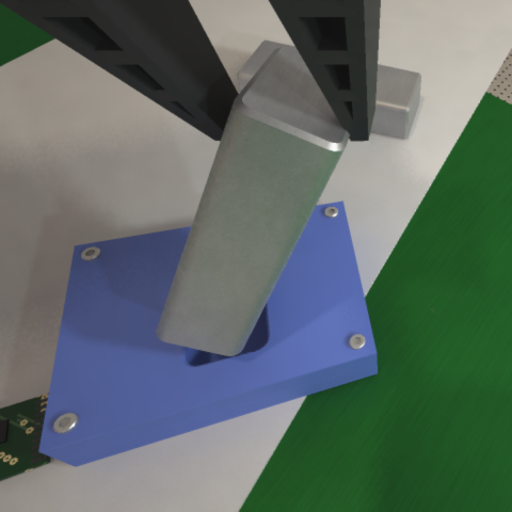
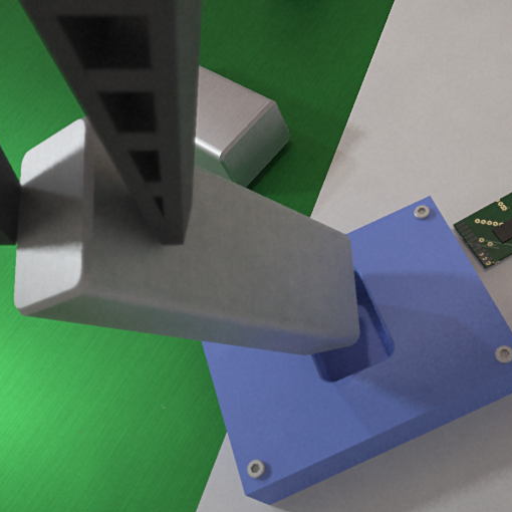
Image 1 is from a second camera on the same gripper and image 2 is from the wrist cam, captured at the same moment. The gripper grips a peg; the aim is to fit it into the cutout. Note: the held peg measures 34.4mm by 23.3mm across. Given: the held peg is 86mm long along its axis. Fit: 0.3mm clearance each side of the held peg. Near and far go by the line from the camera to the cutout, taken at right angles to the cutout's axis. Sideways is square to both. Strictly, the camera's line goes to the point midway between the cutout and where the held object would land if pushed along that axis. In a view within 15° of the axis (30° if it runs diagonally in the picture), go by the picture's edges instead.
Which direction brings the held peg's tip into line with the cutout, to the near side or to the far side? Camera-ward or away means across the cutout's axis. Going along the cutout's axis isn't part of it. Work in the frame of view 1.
far side

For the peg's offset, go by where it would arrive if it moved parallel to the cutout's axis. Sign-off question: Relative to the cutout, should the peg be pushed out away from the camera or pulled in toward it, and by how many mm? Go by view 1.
Out away from the camera, 4.4 mm

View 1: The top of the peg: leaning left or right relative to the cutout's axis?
right

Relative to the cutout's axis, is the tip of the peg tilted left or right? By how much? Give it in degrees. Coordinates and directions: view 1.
left, 25°

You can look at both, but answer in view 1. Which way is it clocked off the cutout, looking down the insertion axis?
Clockwise

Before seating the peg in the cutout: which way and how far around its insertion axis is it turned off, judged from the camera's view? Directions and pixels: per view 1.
clockwise 21°

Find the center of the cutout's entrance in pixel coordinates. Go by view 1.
(225, 308)

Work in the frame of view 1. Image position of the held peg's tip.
(218, 304)

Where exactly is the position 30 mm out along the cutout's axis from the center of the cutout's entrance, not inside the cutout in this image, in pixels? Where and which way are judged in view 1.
(200, 262)

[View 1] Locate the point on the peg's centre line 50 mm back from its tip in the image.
(265, 195)

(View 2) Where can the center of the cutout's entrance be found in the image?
(340, 322)

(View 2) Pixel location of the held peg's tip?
(325, 295)

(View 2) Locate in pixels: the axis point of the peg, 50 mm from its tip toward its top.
(198, 258)

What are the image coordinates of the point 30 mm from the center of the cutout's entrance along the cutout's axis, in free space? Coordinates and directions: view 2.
(315, 277)

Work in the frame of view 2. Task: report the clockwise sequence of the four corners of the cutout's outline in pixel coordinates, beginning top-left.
(289, 294), (355, 264), (396, 352), (325, 385)

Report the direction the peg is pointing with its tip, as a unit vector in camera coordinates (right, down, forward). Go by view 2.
[0.54, 0.16, 0.83]

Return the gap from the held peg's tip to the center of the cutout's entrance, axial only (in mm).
11.7 mm

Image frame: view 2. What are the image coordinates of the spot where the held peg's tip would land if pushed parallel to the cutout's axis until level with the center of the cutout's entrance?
(334, 311)

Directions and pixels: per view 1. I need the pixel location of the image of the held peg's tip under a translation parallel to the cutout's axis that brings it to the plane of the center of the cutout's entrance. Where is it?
(227, 319)
